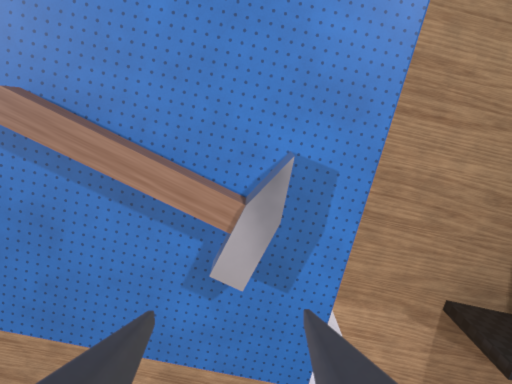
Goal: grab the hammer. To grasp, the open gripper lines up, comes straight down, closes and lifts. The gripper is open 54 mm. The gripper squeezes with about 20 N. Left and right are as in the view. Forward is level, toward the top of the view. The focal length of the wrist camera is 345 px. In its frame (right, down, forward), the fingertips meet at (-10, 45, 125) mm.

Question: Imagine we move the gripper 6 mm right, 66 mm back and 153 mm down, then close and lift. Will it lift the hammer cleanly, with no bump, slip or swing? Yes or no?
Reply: No

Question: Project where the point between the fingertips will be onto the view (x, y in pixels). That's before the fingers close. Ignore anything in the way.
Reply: (250, 280)

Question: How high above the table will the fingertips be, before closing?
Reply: 12 mm
